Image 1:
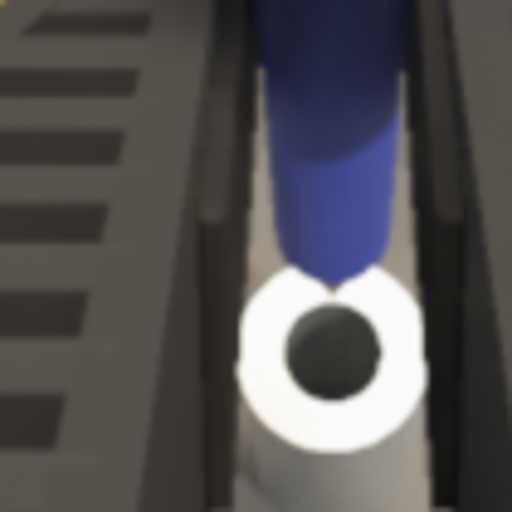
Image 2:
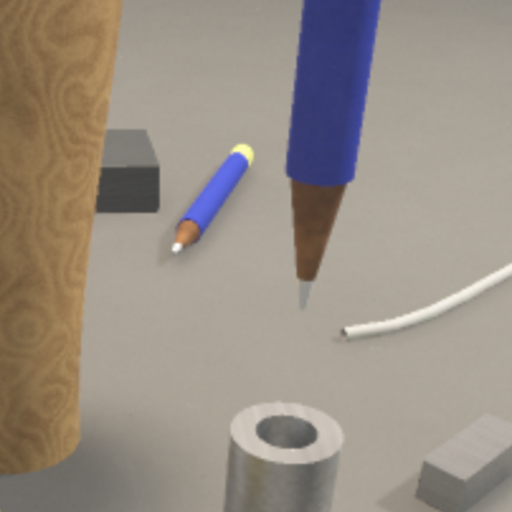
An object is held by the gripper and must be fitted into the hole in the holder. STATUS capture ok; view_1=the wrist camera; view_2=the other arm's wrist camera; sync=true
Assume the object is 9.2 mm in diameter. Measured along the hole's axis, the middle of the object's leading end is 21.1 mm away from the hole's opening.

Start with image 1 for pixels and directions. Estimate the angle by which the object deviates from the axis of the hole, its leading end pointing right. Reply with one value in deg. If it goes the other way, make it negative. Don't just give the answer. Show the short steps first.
Leading end at [332, 293]
50 mm back along its center line: [331, 92]
If it were straight, that would be at [333, 92]
The difference has a component of 1.4 px left
At about 15.21 px/mm, that's 1.4 / 15.21 = 0.1 mm
Its rear end leans asin(0.1 / 50) = 0° that way
Answer: 0
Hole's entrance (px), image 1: [332, 352]
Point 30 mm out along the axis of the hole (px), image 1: [332, 265]
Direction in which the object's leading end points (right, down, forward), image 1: [0.00, 0.49, 0.87]
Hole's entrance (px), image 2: [286, 431]
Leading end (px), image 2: [302, 308]
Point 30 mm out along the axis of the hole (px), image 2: [310, 249]
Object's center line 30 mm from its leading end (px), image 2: [330, 88]
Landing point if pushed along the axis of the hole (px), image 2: [286, 431]
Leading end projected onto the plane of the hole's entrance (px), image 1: [332, 351]
